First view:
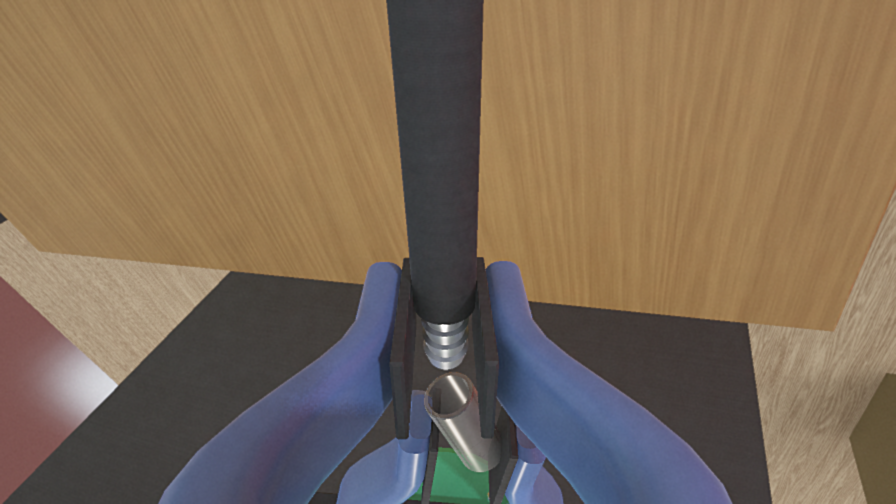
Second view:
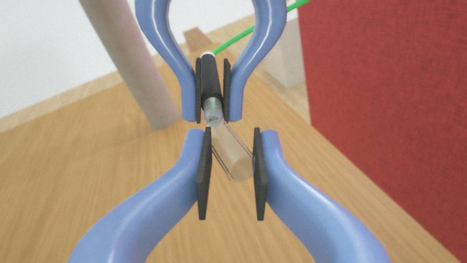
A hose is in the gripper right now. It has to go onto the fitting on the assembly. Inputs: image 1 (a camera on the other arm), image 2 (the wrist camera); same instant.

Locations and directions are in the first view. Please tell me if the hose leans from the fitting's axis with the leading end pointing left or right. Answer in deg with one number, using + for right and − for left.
-19
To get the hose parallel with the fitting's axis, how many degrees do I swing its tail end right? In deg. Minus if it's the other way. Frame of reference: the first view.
-19
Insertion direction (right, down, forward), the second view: [-0.12, -0.55, 0.83]
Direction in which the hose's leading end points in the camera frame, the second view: [-0.43, -0.52, 0.74]
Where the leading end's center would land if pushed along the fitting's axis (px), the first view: (447, 361)
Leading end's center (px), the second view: (215, 131)
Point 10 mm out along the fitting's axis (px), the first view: (447, 382)
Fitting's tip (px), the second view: (213, 120)
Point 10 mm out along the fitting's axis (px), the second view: (215, 131)
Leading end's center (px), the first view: (448, 394)
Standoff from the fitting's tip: 12 mm
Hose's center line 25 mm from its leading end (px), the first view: (480, 445)
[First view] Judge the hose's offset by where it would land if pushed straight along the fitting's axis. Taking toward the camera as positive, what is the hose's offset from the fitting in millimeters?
2 mm
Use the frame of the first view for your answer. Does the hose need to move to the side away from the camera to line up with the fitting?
Yes
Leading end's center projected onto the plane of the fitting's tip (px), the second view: (214, 117)
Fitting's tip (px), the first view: (446, 355)
